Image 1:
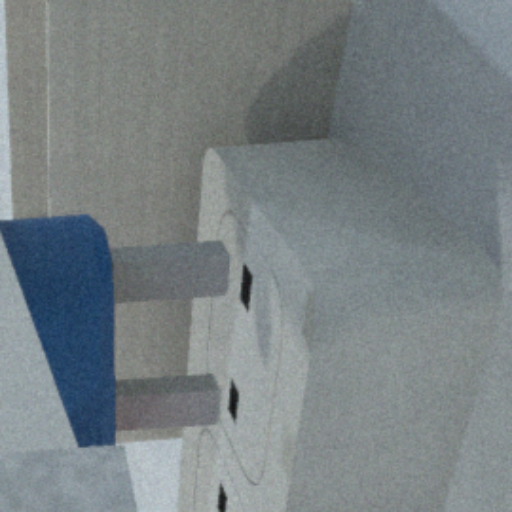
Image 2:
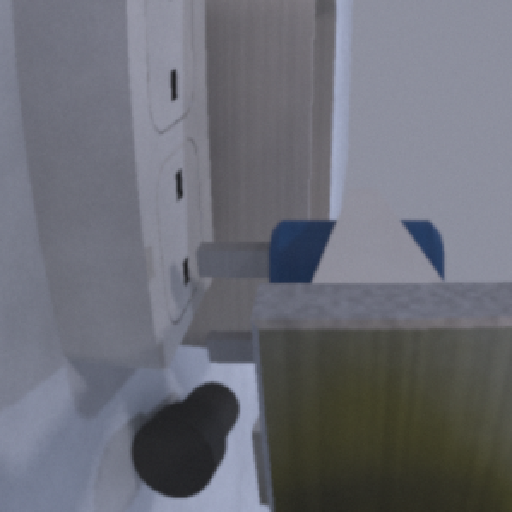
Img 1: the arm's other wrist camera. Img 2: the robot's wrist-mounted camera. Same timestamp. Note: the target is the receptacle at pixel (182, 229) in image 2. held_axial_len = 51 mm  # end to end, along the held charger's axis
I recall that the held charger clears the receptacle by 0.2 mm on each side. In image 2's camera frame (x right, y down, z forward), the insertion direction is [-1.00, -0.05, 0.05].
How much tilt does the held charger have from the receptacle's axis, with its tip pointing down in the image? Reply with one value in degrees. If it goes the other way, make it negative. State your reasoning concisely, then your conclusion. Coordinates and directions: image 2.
Tip at (203, 304)
10 mm back along its center line: (248, 305)
If it were straight, that would be at (247, 308)
The difference has a component of 2.4 px up in the image
At about 4.6 px/mm, that's 2.4 / 4.6 = 0.5 mm
Its rear end leans asin(0.5 / 10) = 3° that way, so its tip points down in the image
Final answer: 3
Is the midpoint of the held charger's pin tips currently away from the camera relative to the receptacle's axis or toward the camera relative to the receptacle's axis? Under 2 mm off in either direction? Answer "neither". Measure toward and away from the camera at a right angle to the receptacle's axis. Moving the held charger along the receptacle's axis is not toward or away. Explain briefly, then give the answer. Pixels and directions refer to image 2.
Image 2: tip at (203, 304), receptacle at (182, 229)
Image 1: tip at (221, 336), receptacle at (239, 346)
Let g be the gap along the axis, d the offset away from image 2's camera, and s the offset downward in image 2
s ≈ 16.6 mm
In image 2 it looks 5.3 mm out along the axis: 0.96 g + 0.29 d - 0.02 s = 5.3
In image 1 it looks -1.6 mm across the axis (down is positive): -0.89 d - 0.45 s = -1.6
Solving: g = 7.9 mm, d = -6.6 mm
Final answer: toward
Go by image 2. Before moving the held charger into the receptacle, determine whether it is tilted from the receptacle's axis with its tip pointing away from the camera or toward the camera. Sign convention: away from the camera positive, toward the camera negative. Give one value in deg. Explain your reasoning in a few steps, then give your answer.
Tip at (203, 304)
10 mm back along its center line: (248, 305)
If it were straight, that would be at (247, 308)
The difference has a component of 0.4 px away from the camera
At about 0.88 px/mm, that's 0.4 / 0.88 = 0.5 mm
Its rear end leans asin(0.5 / 10) = 3° that way, so its tip points toward the camera
Final answer: -3
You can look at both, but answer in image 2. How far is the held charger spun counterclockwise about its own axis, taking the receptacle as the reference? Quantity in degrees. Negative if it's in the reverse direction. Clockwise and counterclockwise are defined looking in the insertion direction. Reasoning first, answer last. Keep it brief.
Across its tip, its midline runs from (197, 246) to (210, 357)
Matched to the receptacle, that would run from (197, 246) to (210, 357)
So it's rolled about 0°
Final answer: 0
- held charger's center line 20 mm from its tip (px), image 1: (78, 345)
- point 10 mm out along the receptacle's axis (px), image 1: (177, 351)
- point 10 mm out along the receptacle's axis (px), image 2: (223, 231)
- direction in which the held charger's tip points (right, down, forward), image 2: [-1.00, 0.00, 0.00]
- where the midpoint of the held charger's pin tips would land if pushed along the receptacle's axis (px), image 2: (169, 302)
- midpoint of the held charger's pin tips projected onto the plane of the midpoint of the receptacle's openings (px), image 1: (277, 331)
